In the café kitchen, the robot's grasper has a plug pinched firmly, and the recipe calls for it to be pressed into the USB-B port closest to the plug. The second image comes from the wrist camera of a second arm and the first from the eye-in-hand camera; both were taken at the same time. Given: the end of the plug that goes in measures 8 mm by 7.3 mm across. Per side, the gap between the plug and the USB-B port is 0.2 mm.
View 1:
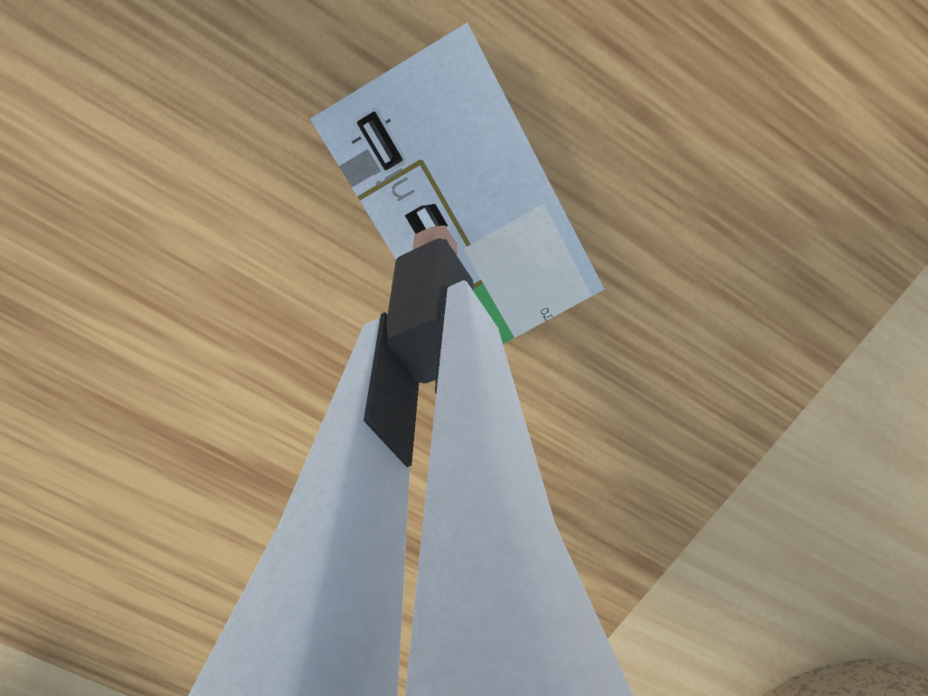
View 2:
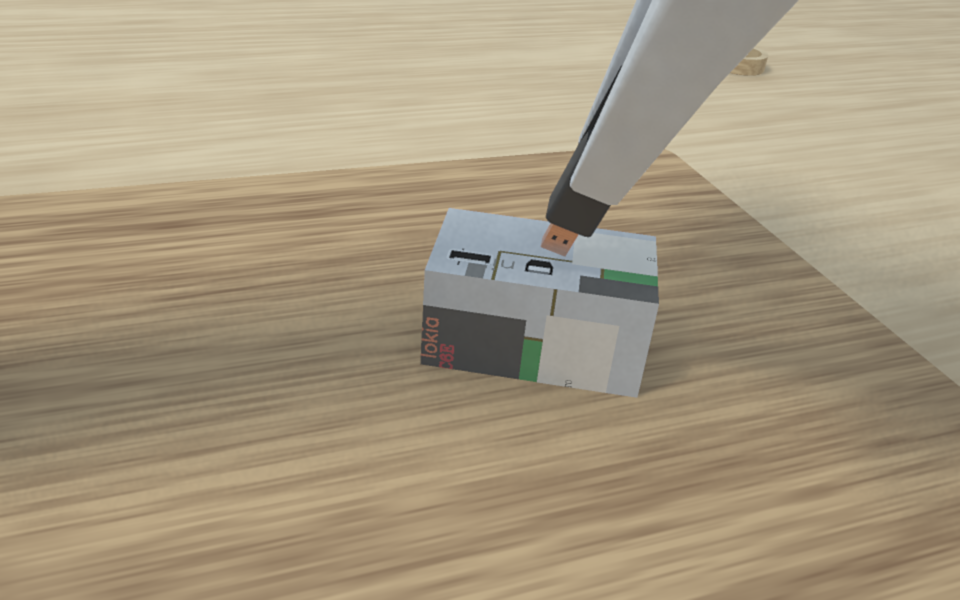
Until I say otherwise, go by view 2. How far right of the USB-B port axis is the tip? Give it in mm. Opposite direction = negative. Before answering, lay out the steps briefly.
Tip at (554, 244), USB-B port at (539, 266)
Gap along the axis ≈ 8.1 mm
Pushed straight in, it lands at (550, 267)
Its miss has a component of 11.3 px right
Scale that way ≈ 3.31 px/mm
Offset = 11.3 / 3.31 = 3.4 mm
Answer: 3.4

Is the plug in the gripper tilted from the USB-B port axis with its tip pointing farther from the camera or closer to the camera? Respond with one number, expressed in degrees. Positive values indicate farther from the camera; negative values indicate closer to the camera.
14

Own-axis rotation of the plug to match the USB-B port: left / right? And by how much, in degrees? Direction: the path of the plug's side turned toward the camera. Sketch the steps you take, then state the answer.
Across its tip, its midline runs from (541, 239) to (566, 249)
Matched to the USB-B port, that would run from (541, 239) to (566, 249)
So it's rolled about 0°
Answer: 0°

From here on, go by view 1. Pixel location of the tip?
(437, 240)

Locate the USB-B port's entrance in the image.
(427, 222)

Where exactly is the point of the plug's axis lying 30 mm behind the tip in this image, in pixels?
(430, 324)

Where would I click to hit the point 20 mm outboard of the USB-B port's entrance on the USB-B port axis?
(427, 240)

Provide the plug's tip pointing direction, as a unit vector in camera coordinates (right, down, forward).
[0.02, -0.66, 0.75]

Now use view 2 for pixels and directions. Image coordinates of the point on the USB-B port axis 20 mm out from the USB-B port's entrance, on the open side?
(547, 208)

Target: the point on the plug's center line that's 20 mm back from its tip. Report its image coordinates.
(581, 197)

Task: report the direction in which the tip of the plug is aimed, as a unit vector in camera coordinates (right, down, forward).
[-0.32, 0.61, 0.72]

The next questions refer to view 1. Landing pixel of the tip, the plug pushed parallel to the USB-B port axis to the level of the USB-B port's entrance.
(437, 233)
